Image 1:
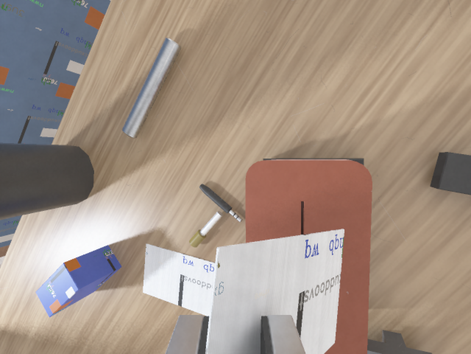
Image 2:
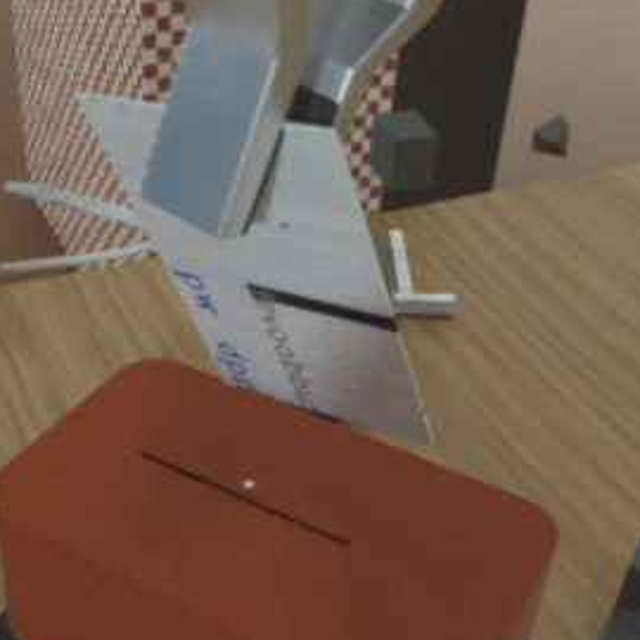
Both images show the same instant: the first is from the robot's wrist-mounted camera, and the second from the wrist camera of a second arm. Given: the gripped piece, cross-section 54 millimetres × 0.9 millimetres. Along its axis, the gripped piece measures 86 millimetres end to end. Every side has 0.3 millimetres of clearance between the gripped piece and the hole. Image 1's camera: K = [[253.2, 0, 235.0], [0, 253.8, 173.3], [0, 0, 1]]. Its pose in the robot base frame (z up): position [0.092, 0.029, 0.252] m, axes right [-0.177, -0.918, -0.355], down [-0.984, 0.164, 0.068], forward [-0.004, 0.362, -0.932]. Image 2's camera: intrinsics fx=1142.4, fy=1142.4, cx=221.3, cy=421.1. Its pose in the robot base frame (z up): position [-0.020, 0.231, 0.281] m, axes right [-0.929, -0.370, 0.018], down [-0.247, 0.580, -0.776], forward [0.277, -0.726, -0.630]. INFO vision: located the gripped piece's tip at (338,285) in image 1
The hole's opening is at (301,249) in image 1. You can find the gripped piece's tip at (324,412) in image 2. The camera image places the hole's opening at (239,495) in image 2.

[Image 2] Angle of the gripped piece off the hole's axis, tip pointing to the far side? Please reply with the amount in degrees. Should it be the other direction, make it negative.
15
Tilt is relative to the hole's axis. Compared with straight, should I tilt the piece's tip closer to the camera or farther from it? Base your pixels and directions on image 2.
Closer to the camera.
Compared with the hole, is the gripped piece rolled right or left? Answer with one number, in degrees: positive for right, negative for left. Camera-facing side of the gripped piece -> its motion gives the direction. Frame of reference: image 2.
-2
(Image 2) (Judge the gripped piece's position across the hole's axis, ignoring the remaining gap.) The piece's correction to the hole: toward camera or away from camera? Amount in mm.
Toward camera, 13 mm.
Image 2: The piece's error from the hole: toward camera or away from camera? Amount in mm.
Away from camera, 13 mm.
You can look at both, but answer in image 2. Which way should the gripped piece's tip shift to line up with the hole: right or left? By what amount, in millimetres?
18 mm left
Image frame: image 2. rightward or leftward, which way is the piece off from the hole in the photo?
rightward
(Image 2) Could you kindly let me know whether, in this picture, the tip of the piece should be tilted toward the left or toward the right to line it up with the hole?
The tip should be tilted toward the left.
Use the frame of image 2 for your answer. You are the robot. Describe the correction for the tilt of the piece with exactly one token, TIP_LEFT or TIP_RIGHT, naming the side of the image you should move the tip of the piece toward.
TIP_LEFT
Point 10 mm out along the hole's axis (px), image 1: (299,255)
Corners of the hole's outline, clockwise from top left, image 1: (301,203), (303,203), (302,294), (300,294)
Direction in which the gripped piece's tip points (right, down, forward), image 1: [0.67, 0.11, 0.74]
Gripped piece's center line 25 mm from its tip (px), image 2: (294,341)
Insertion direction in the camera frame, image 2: [-0.02, 0.78, 0.63]
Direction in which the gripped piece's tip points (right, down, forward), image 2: [0.32, 0.58, 0.75]
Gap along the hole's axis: 15 mm
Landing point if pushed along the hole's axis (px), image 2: (319,463)
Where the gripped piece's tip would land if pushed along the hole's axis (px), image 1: (338,271)
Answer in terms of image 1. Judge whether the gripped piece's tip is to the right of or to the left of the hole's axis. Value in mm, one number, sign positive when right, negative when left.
20
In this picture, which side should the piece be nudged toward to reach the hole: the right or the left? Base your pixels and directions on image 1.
It should be nudged toward the left.
